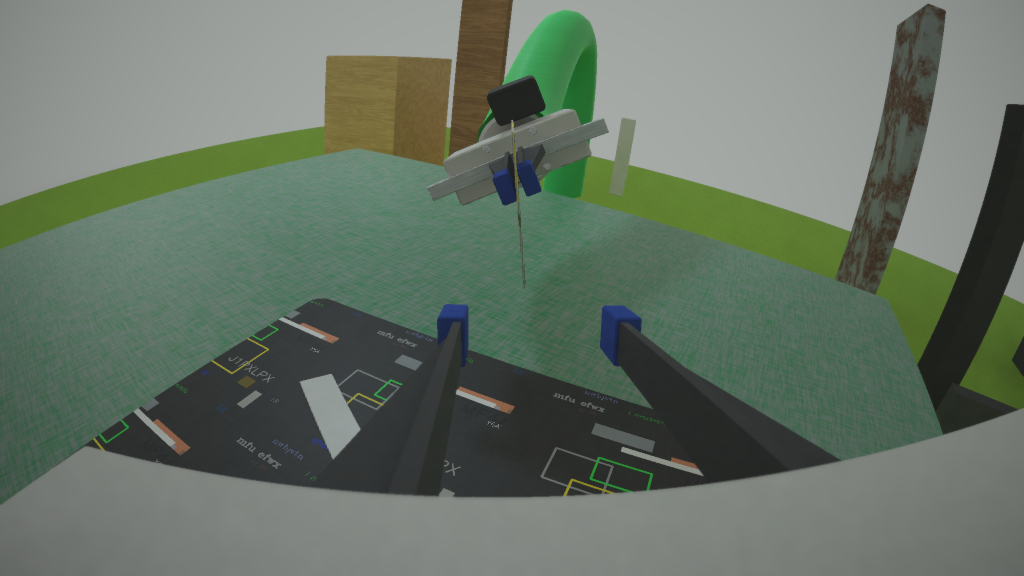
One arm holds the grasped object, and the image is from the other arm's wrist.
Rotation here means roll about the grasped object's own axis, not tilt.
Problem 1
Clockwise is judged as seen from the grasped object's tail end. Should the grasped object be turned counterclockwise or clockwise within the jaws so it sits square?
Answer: clockwise
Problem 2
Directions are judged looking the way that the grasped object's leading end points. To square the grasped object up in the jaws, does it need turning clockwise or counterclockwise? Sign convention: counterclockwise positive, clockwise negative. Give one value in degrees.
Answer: -18
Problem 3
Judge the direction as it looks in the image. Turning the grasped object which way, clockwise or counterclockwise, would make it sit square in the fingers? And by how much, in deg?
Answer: counterclockwise, 18°
